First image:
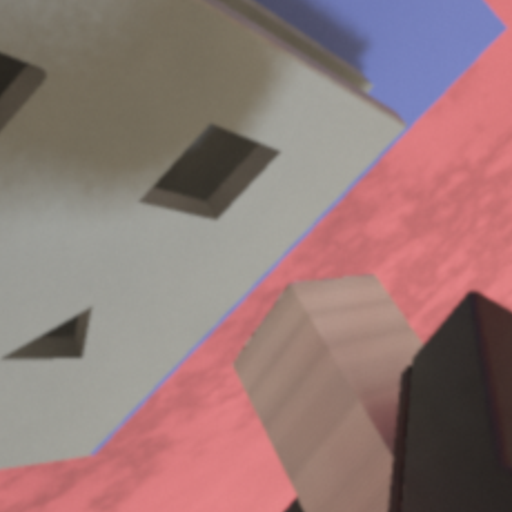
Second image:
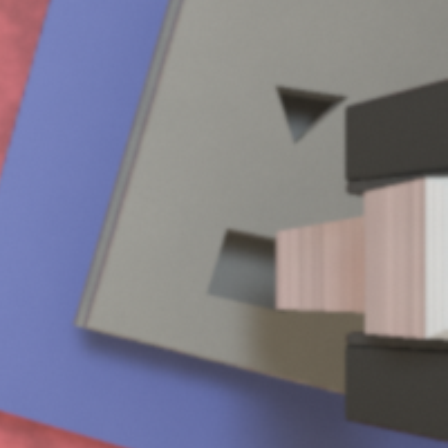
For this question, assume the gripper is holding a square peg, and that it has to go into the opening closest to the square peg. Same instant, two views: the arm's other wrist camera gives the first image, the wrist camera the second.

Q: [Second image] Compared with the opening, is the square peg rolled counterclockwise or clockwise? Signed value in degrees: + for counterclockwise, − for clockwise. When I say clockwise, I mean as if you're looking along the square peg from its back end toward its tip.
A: 15
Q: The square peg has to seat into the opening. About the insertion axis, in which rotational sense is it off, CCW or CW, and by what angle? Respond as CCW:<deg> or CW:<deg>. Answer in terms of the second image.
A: CCW:15
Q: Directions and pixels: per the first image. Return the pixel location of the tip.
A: (303, 312)
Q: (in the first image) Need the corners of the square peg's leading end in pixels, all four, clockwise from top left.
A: (288, 282), (364, 274), (315, 337), (238, 353)
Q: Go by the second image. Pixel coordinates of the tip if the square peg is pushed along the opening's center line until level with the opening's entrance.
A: (254, 274)
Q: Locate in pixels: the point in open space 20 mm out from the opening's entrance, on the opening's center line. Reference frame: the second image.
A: (315, 265)
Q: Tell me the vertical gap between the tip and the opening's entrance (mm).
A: 22
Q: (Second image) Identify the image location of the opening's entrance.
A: (255, 269)
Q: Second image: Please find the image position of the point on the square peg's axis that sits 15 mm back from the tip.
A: (385, 266)
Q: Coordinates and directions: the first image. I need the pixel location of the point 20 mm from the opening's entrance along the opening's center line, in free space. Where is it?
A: (289, 303)
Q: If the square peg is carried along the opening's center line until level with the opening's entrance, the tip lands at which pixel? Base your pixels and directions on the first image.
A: (218, 170)
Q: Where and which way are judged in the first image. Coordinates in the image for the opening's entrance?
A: (213, 175)
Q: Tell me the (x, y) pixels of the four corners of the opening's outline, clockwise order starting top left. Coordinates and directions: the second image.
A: (226, 227), (306, 244), (284, 312), (206, 294)
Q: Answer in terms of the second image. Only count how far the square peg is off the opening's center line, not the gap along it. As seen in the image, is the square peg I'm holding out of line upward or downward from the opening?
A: downward
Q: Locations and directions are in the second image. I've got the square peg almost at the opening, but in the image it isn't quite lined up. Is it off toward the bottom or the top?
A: bottom
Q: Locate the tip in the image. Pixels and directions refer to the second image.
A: (320, 270)
